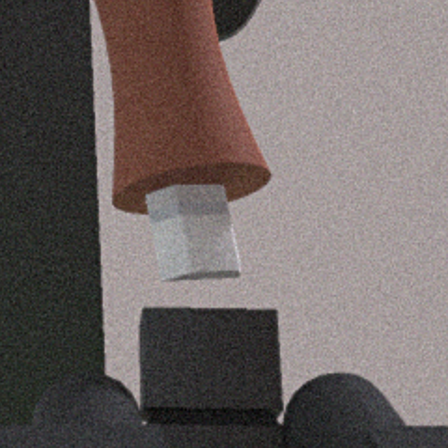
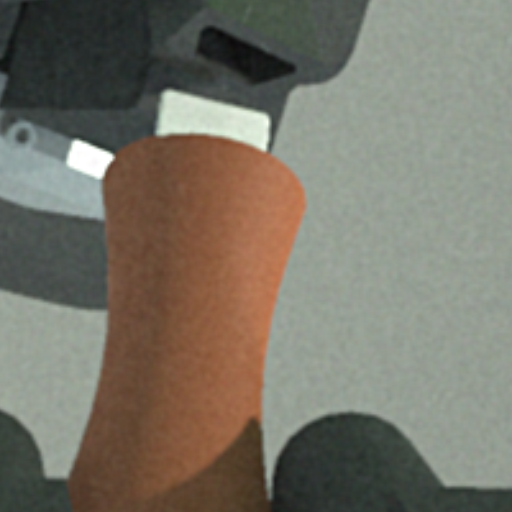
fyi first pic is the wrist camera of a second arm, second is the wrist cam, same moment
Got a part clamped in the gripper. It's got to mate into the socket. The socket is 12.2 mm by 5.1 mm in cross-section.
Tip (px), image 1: [208, 275]
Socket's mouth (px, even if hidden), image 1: [206, 318]
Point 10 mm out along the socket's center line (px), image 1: [203, 239]
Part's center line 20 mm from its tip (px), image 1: [177, 118]
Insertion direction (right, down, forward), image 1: [-0.03, 0.91, -0.41]
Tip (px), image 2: [211, 113]
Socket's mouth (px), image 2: [238, 59]
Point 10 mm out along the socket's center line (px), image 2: [250, 137]
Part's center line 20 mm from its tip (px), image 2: [192, 274]
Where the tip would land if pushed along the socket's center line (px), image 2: [207, 84]
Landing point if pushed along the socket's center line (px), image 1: [209, 306]

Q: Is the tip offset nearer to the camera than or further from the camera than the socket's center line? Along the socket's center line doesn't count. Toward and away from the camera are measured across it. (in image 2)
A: Further

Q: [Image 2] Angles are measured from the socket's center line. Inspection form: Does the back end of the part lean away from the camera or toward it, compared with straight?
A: The back end leans 3° toward the camera.

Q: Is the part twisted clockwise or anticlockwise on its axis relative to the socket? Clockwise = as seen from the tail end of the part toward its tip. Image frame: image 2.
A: Anticlockwise

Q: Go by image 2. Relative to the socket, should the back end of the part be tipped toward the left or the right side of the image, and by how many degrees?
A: Toward the right side, 11 degrees

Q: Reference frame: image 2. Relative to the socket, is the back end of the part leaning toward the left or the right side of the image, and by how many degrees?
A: Toward the left side, 11 degrees
